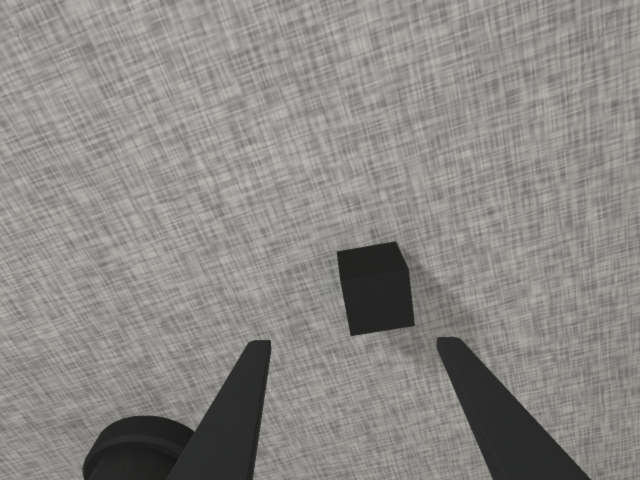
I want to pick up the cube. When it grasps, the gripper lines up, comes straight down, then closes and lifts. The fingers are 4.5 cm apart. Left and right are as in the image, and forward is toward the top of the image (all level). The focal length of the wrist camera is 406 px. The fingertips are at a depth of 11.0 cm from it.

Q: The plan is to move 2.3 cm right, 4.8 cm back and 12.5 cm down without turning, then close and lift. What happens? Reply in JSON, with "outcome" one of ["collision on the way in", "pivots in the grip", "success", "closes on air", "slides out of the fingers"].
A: {"outcome": "success"}

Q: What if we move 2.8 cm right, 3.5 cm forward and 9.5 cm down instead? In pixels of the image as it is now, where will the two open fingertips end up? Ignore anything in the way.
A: (348, 149) and (447, 148)

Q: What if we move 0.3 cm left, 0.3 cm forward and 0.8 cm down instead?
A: (263, 320) and (420, 317)

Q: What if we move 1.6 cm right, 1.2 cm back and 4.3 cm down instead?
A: (326, 299) and (444, 297)

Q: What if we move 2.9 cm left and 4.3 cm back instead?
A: (184, 458) and (328, 455)
